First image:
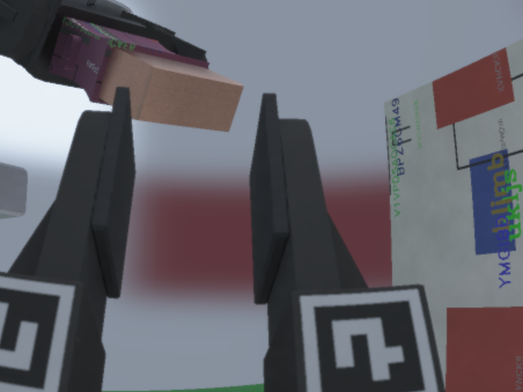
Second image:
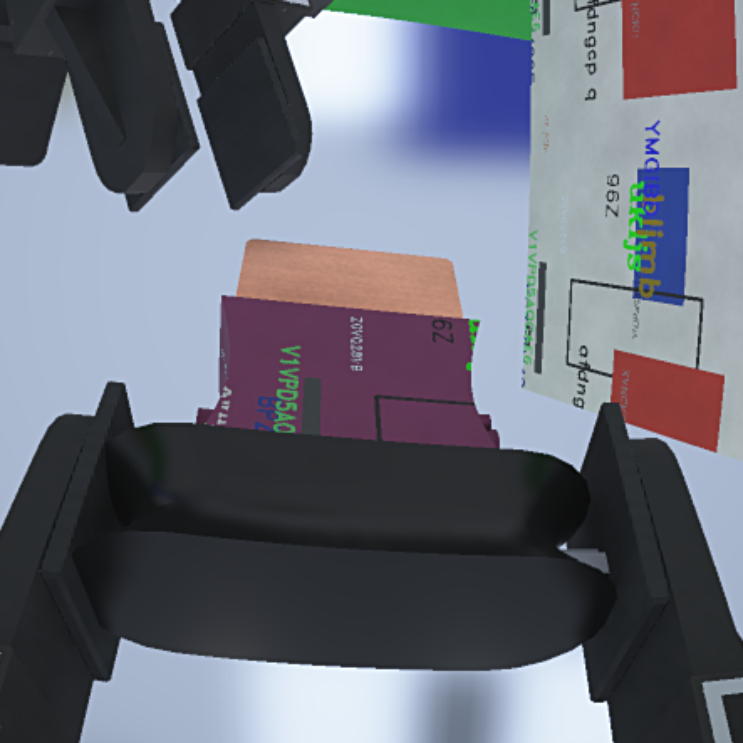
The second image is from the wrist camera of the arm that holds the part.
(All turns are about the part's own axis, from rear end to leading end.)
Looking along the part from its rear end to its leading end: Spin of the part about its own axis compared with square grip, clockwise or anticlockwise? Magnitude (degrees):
6 degrees clockwise
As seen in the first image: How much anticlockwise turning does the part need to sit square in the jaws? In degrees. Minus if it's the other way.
-6
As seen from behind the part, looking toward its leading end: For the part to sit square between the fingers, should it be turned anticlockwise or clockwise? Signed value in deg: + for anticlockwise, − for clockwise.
6
